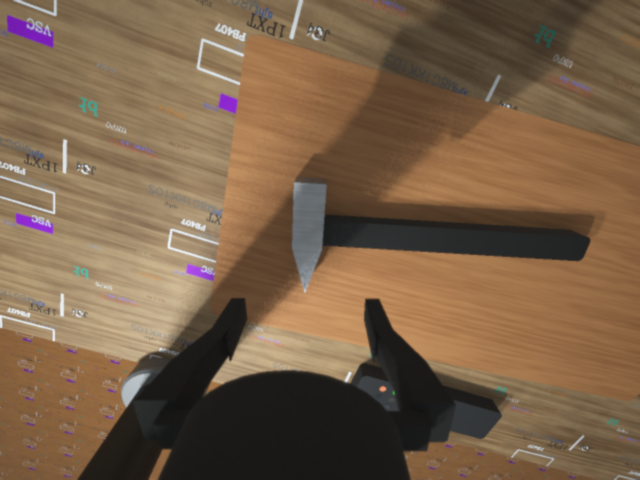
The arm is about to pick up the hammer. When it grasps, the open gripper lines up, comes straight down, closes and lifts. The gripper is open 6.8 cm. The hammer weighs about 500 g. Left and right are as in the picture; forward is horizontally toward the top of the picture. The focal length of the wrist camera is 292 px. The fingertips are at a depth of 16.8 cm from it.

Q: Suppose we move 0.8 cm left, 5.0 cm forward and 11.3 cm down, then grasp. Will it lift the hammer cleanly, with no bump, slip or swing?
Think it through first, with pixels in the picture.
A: Open fingertips: (263, 184) and (341, 184)
Their height above the table: 0.6 cm
Way in: clear.
The fingers overlap it by 2.0 cm from their tips.
Width at the pads: 2.6 cm
Once gripped, the pads press on it head-on.
Weight: about 500 g
Center of mass: (327, 227), 4.2 cm horizontally from the middle of where it's gripped
The pads can hold that.
Answer: Yes

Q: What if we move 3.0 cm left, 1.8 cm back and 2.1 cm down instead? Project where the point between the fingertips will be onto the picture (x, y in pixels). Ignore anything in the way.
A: (262, 313)

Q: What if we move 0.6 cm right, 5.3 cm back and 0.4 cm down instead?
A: (316, 373)
